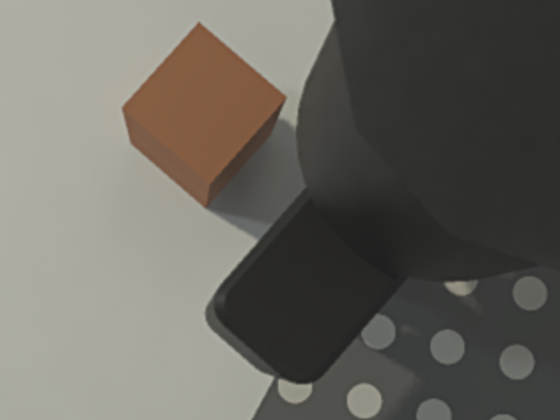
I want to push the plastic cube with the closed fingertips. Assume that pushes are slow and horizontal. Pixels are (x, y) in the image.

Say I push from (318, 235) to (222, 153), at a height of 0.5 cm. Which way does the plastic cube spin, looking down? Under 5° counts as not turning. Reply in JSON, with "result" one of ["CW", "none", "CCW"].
{"result": "none"}
